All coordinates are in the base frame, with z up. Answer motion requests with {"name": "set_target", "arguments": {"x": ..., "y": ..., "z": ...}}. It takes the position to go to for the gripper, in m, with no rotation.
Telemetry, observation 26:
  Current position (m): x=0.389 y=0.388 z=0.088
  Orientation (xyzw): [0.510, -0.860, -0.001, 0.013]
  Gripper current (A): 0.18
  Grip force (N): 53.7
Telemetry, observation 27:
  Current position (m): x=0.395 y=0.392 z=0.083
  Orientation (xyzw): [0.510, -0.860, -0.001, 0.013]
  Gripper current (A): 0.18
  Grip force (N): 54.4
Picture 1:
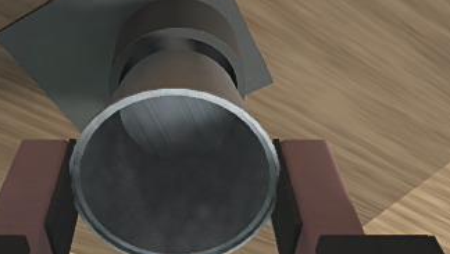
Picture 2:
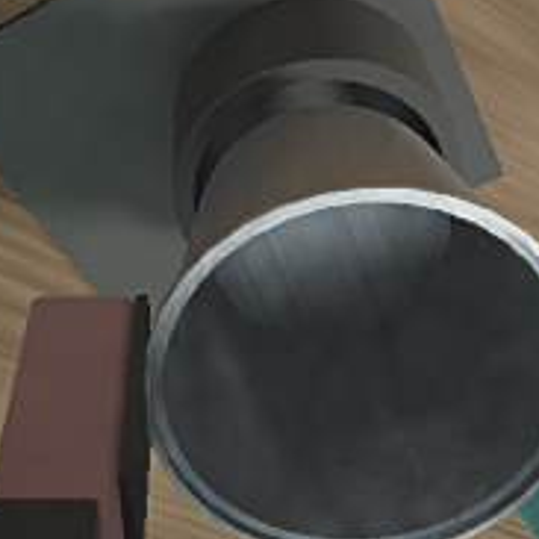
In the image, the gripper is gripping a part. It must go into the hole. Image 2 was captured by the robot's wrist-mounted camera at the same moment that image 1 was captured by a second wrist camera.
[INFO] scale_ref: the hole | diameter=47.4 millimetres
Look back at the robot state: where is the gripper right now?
x=0.395 y=0.392 z=0.083
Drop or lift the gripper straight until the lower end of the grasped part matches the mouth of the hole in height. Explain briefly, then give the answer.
Now at x=0.395 y=0.392 z=0.083
Move by x=0.000 y=0.000 z=-0.013
x: 0.395 + 0.000 = 0.395
y: 0.392 + 0.000 = 0.392
z: 0.083 - 0.013 = 0.070
Final answer: {"name": "set_target", "arguments": {"x": 0.395, "y": 0.392, "z": 0.070}}
